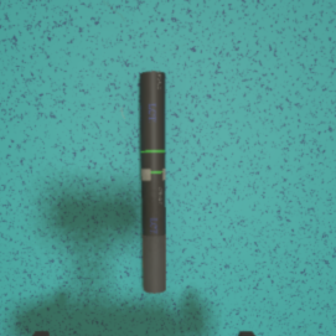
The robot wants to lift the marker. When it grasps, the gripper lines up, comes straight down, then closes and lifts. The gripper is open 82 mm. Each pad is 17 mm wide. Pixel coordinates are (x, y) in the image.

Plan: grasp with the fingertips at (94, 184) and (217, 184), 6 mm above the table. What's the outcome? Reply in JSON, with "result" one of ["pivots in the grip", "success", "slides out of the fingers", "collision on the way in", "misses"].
{"result": "success"}
